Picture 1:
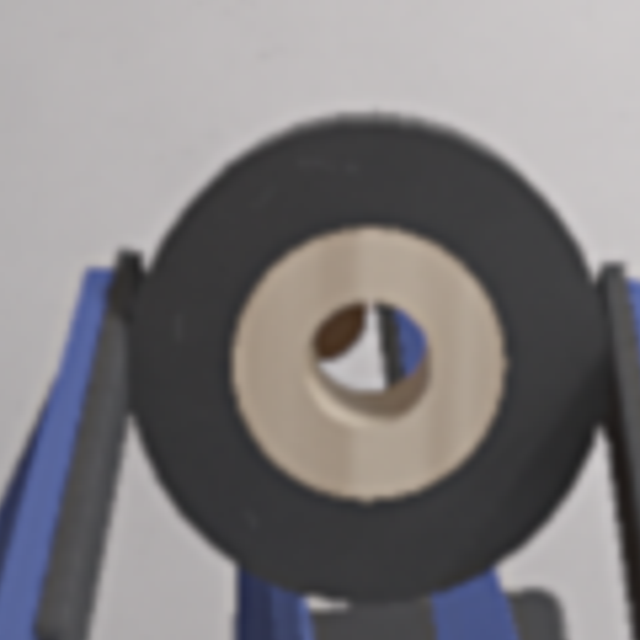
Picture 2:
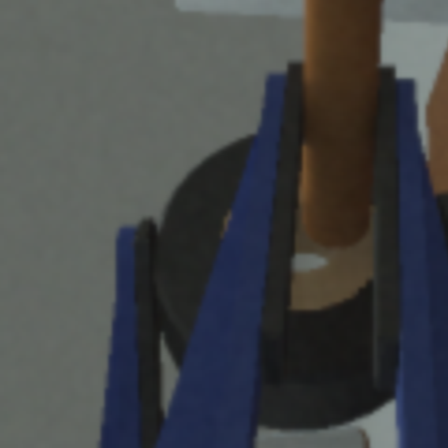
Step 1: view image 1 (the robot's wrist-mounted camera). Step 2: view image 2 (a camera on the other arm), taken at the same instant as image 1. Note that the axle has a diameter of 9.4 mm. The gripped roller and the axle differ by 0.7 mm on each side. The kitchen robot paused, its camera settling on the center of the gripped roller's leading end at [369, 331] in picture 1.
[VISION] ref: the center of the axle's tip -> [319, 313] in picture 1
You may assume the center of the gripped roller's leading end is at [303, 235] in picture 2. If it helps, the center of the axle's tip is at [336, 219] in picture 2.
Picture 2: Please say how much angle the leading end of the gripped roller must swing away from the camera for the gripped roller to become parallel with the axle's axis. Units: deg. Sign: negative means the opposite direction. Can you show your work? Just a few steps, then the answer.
Leading end at [303, 235]
10 mm back along its center line: [302, 280]
If it were straight, that would be at [302, 280]
The difference has a component of 0.0 px towards the camera
At about 6.24 px/mm, that's 0.0 / 6.24 = 0.0 mm
Its back end leans asin(0.0 / 10) = 0° that way
So: 0
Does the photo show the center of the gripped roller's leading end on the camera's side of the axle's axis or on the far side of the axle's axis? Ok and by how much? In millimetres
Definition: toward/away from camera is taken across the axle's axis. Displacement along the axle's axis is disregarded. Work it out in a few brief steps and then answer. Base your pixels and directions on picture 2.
Picture 2: leading end at [303, 235], axle at [336, 219]
Picture 1: leading end at [369, 331], axle at [319, 313]
Let g be the gap along the axis, d the offset away from picture 2's camera, and s the offset to the right in picture 2
s ≈ -4.6 mm
In picture 2 it looks 2.2 mm out along the axis: 0.61 g - 0.79 d - 0.02 s = 2.2
In picture 1 it looks 0.8 mm out along the axis: 0.23 g - 0.94 d + 0.26 s = 0.8
Solving: g = 1.0 mm, d = -1.9 mm
So: 1.9 mm to the camera's side
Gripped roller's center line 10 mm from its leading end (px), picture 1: [369, 360]
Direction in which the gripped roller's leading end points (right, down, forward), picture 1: [-0.01, -0.01, 1.00]
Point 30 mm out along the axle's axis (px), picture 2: [332, 345]
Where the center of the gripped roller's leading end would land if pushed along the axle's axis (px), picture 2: [303, 231]
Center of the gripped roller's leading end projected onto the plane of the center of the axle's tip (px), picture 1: [369, 329]
